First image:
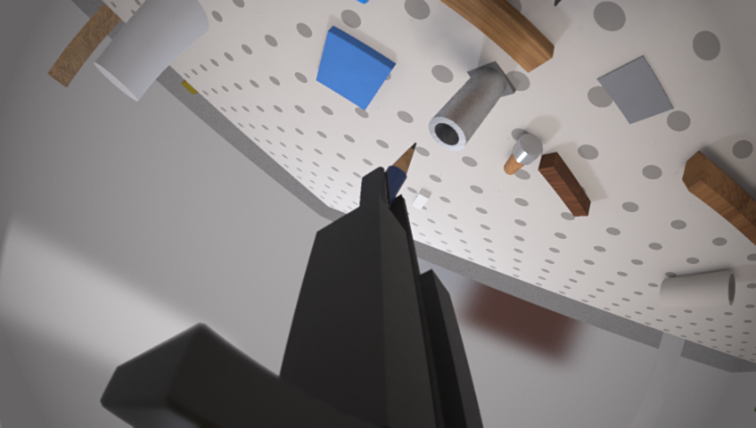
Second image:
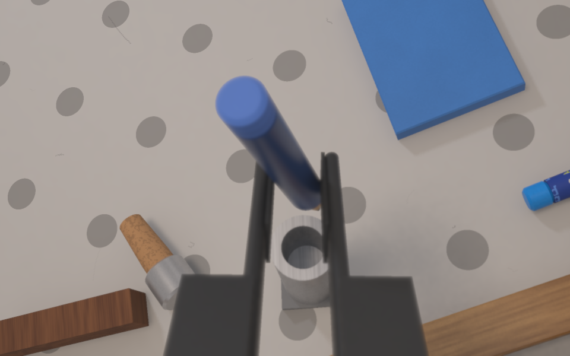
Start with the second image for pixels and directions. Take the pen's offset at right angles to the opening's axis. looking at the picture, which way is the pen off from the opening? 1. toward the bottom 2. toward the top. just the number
2

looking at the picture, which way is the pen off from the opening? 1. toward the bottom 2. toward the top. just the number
2

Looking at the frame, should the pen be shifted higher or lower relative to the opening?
Lower

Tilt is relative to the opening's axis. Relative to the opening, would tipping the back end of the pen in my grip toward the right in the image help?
Yes

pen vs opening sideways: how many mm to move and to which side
5 mm, left
